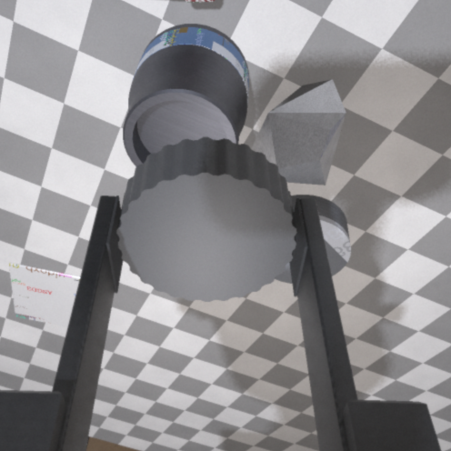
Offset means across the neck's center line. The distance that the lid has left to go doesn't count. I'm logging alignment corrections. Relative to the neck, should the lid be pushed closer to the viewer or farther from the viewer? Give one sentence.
It should be pushed farther from the viewer.
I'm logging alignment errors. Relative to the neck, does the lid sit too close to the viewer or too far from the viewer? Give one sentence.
It sits too close to the viewer.
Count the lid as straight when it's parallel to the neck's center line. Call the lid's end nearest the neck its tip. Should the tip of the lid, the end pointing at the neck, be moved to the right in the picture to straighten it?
Yes
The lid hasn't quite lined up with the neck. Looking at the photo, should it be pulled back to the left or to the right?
It should be pulled back to the left.
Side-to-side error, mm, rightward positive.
12.9 mm
